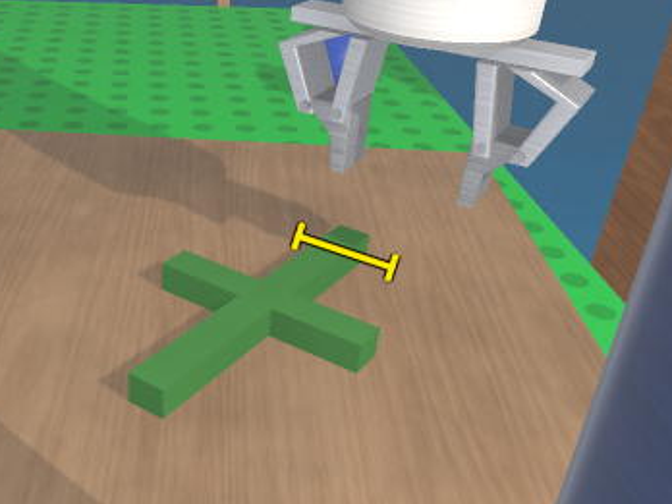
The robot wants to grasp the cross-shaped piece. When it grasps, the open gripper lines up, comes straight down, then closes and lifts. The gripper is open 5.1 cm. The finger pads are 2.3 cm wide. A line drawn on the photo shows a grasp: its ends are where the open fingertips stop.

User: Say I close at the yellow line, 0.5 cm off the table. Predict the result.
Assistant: It's held firmly, and lifts cleanly.
